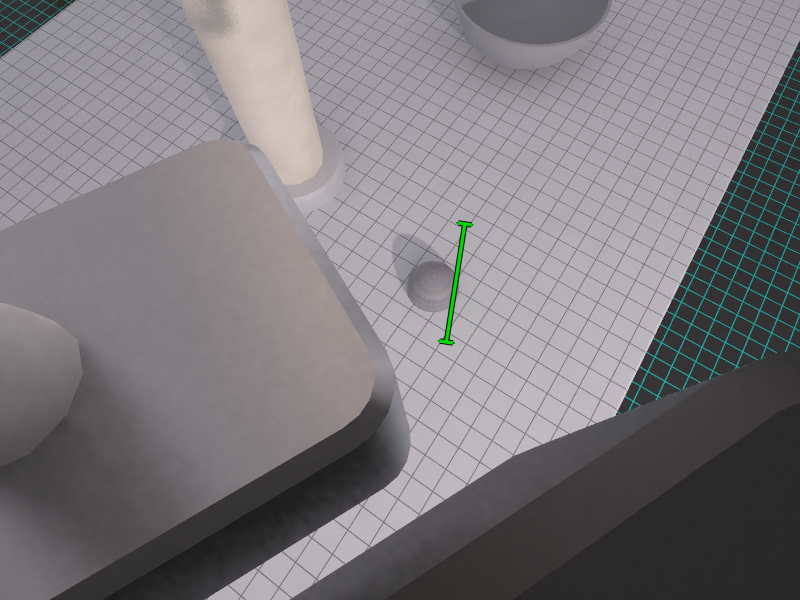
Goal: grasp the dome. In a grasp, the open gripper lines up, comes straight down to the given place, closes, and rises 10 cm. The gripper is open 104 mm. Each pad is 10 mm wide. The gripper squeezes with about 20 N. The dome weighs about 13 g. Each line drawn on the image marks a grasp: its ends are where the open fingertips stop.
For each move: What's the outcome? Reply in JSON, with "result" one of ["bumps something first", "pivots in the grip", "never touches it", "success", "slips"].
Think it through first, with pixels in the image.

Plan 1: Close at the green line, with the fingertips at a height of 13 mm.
Open fingertips: (446, 342) and (464, 223)
Way in: clear.
The fingers overlap it by 5 mm from their tips.
They meet a corner or a slope.
That's too steep for friction to hold.
Answer: {"result": "slips"}
